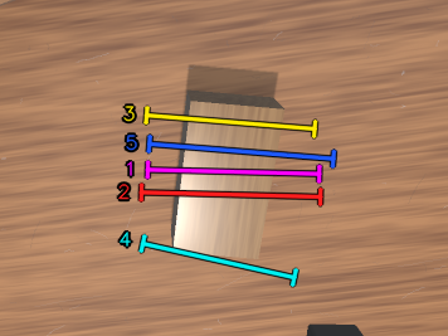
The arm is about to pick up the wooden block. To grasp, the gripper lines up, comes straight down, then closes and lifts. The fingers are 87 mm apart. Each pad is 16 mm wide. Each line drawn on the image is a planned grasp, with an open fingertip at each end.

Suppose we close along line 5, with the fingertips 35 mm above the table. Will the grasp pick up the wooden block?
No
